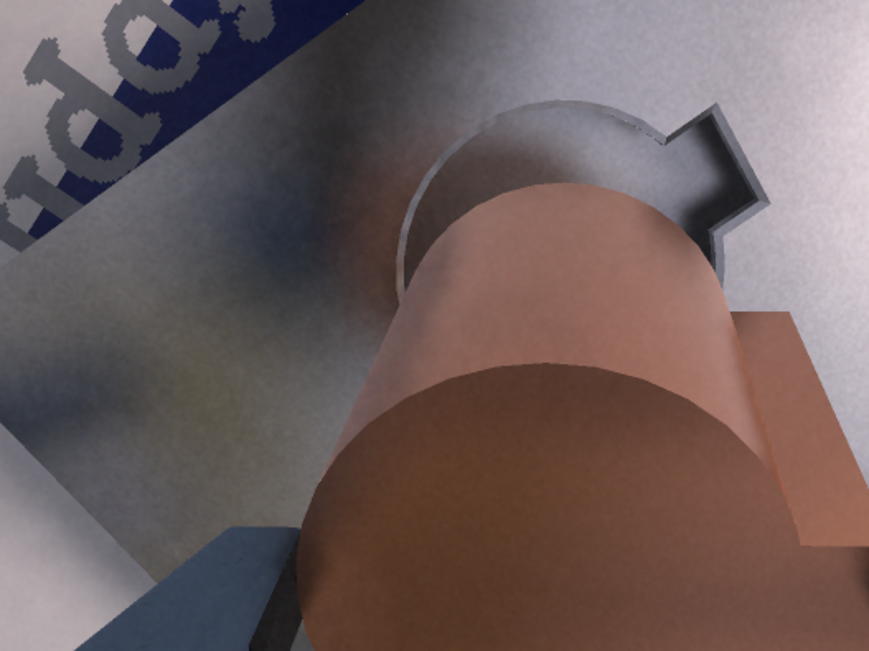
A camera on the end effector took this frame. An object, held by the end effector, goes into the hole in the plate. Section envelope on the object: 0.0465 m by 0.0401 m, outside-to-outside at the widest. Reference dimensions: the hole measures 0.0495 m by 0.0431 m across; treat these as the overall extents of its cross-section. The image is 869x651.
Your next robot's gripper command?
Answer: Tilt the object's rear end 10 degrees to the right and 6 degrees toward the top of the picture, pivoting on its leading end. Roll it 32 degrees anticlockwise, as seen from its rear end. Move the object 2.9 mm to the right and 4.7 mm toward the top of the picture. Then guide it straight in.
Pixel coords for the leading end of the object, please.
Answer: x=565, y=352
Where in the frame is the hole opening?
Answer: x=564, y=277
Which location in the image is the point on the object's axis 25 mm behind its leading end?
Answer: x=559, y=442
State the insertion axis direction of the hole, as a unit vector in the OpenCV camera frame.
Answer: [-0.16, -0.41, 0.90]
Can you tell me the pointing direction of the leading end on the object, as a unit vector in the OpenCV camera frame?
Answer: [0.01, -0.51, 0.86]
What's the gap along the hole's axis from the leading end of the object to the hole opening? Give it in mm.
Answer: Can't tell exactly when looking along the axis: about 14 to 30 mm. A side view would settle it.
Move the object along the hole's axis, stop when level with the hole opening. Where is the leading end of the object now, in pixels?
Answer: x=543, y=313
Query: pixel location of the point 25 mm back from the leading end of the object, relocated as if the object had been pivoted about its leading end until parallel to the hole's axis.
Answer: x=602, y=417
